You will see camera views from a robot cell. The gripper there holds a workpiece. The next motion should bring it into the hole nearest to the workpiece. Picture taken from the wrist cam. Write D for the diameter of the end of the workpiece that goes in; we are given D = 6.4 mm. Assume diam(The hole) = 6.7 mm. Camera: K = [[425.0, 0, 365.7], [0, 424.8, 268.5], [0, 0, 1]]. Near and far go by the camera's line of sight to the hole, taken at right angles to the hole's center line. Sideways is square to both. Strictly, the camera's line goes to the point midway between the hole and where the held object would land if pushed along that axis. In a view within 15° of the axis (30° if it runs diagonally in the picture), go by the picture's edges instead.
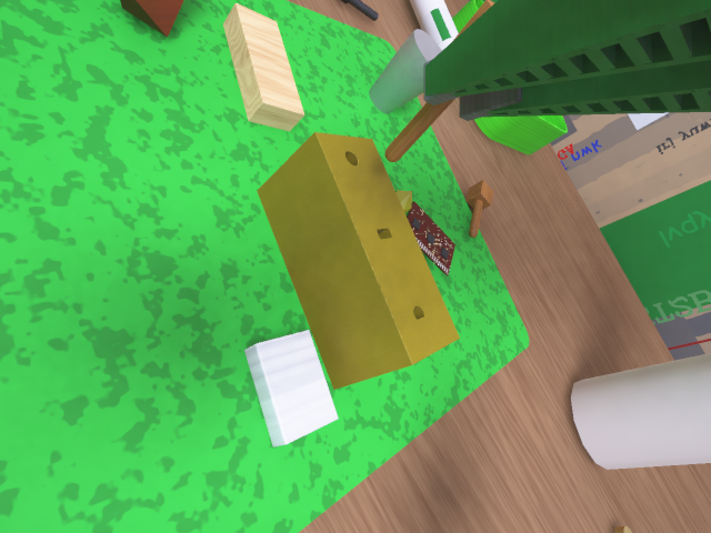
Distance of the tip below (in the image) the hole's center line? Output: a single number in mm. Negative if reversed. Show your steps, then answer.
Tip at (388, 159), hole at (352, 158)
Gap along the axis ≈ 14.6 mm
Pushed straight in, it lands at (363, 178)
Its miss has a component of 23.2 px down in the image
Scale that way ≈ 2.51 px/mm
Offset = 23.2 / 2.51 = 9.2 mm
So: 9.2

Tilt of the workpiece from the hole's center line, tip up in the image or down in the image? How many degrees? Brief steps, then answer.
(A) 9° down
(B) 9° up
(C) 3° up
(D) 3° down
Tip at (388, 159)
20 mm back along its center line: (422, 121)
If it were straight, that would be at (427, 128)
The difference has a component of 8.8 px up in the image
At about 2.88 px/mm, that's 8.8 / 2.88 = 3.1 mm
Its back end leans asin(3.1 / 20) = 9° that way, so its tip points down in the image
So: A
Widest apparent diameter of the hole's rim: 17 px
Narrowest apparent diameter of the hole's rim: 9 px
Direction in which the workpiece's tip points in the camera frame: [-0.57, 0.51, 0.65]
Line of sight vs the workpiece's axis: 62°
